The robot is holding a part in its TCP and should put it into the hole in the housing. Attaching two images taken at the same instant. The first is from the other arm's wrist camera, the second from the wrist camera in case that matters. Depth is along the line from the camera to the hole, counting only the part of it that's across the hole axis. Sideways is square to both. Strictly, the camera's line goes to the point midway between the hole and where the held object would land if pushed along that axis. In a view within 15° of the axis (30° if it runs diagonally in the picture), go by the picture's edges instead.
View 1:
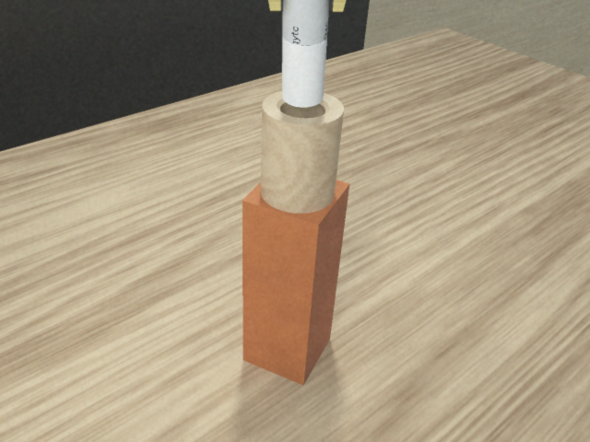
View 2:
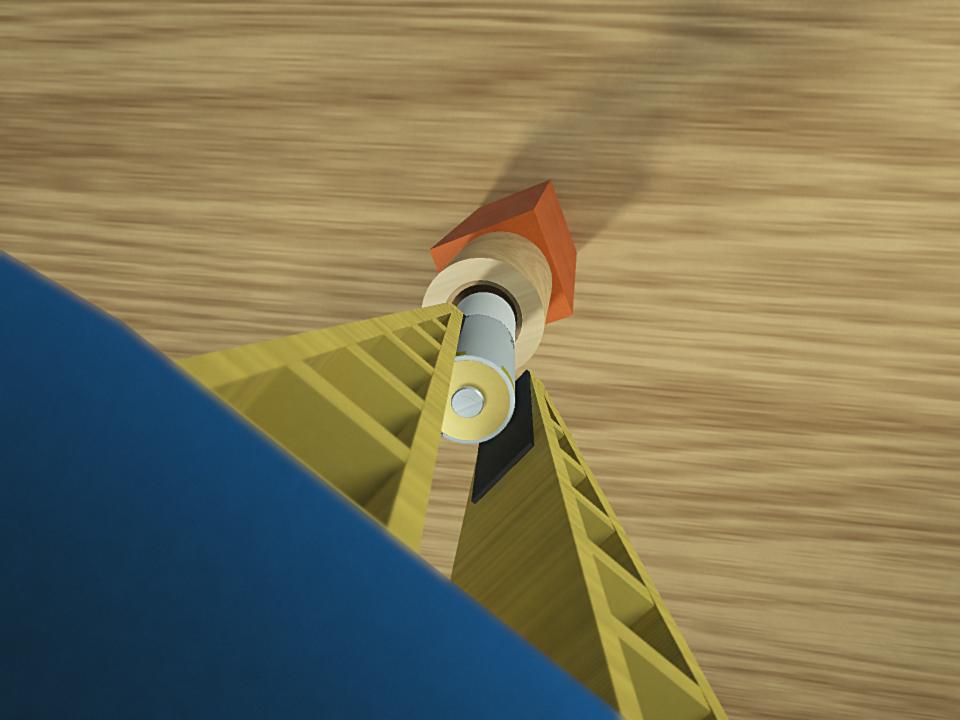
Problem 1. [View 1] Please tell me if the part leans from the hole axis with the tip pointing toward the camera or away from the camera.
away
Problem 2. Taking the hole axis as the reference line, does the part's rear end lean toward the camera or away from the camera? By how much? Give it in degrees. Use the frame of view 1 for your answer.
toward, 7 degrees
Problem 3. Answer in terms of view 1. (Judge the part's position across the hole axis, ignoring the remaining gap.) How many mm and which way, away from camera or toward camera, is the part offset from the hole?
1.2 mm toward the camera.
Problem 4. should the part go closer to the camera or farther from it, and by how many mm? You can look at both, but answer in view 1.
farther from the camera, 1.2 mm
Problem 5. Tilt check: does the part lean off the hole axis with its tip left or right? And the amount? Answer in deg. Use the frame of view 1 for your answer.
right, 1 degree
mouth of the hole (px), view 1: (303, 106)
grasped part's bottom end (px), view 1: (302, 96)
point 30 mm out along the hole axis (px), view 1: (307, 40)
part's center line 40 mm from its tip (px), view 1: (305, 8)
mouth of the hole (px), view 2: (482, 319)
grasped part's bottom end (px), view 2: (483, 323)
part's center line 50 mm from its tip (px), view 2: (472, 377)
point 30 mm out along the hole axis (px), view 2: (464, 353)
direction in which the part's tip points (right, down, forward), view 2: [0.05, -0.29, 0.96]
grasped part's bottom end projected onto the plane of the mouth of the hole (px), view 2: (486, 318)
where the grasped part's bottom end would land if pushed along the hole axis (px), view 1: (301, 107)
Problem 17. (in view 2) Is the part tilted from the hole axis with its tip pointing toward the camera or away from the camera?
away
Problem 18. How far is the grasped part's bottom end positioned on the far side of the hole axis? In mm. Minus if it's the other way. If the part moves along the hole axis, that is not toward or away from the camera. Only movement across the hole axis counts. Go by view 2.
-0.9
